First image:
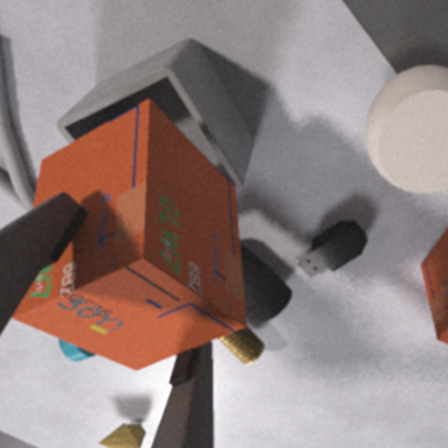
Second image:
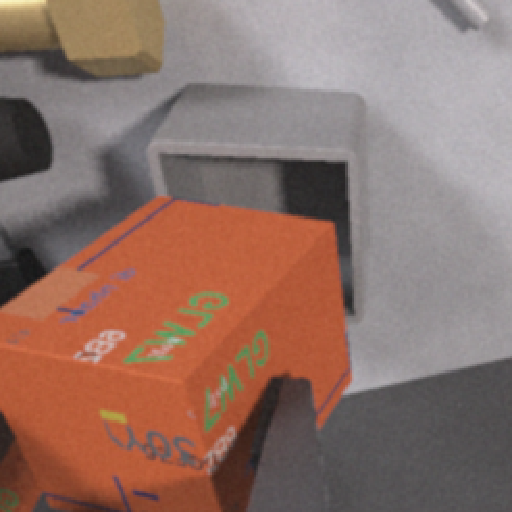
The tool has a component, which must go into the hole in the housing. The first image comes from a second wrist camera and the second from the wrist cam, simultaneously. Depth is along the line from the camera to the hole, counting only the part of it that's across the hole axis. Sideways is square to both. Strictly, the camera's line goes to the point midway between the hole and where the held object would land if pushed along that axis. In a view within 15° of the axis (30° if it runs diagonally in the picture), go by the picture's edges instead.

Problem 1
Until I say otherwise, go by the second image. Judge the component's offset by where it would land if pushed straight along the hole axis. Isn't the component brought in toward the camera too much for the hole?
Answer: No
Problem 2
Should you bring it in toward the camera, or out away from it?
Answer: In toward the camera
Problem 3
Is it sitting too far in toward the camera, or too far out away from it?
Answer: Too far out away from it
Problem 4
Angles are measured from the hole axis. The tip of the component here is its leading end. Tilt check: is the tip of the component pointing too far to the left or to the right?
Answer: right
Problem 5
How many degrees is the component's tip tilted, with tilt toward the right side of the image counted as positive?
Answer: 18.5°
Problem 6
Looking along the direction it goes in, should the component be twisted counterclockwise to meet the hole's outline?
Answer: No.
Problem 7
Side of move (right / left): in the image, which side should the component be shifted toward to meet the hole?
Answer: Left
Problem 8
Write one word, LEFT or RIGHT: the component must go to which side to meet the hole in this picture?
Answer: LEFT
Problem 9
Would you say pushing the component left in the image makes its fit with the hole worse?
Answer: No
